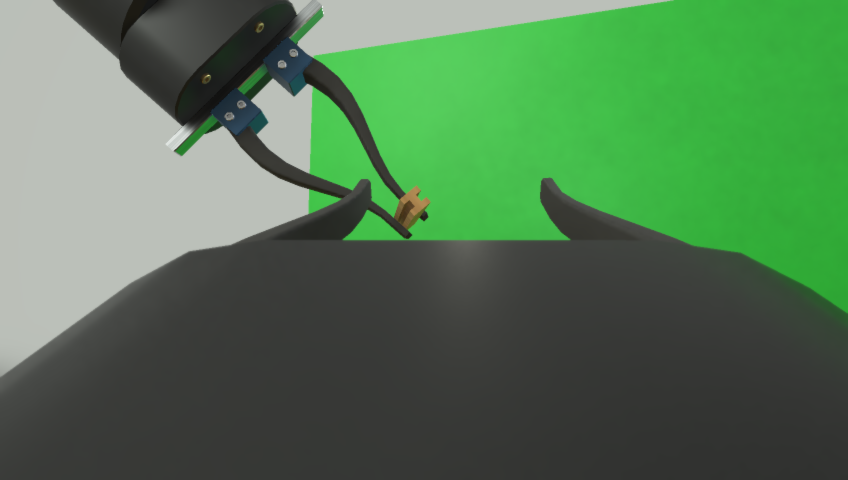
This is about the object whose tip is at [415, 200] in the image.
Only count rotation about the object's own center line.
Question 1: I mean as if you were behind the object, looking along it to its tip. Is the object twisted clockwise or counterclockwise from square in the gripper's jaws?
Counterclockwise
